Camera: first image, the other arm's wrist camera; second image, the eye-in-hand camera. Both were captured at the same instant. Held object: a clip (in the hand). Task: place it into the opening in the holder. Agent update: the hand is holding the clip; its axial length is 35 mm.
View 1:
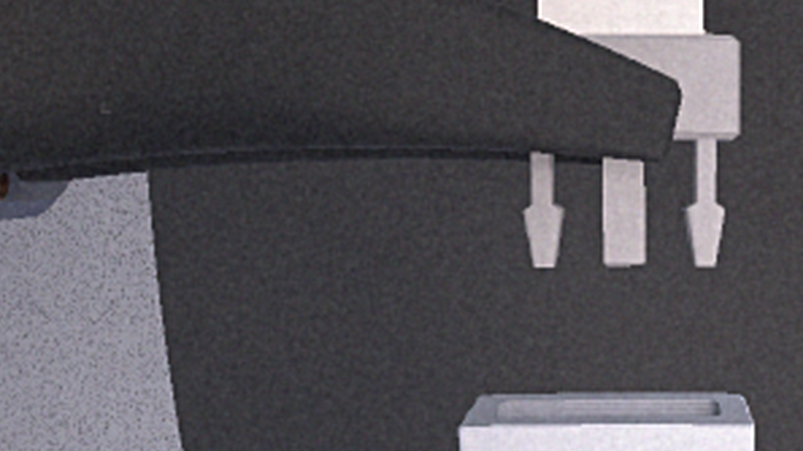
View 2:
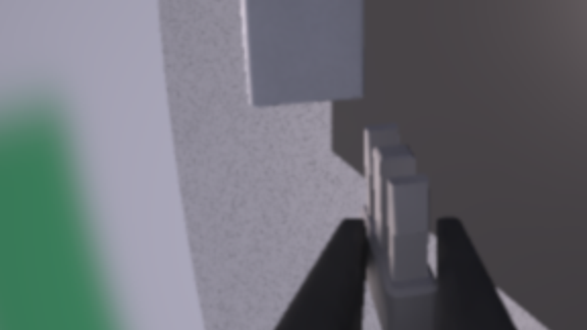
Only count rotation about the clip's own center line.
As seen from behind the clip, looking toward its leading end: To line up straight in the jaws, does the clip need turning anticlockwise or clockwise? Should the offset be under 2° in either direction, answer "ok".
Anticlockwise
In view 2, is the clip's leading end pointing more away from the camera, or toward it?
Toward
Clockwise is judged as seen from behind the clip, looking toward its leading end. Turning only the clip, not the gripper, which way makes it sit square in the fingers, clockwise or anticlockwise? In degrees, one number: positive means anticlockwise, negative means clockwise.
+14.6
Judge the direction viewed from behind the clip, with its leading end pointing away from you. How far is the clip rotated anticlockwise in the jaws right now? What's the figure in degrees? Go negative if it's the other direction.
-14.6
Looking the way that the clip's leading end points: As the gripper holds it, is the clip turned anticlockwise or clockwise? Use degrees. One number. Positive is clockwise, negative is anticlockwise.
+14.6
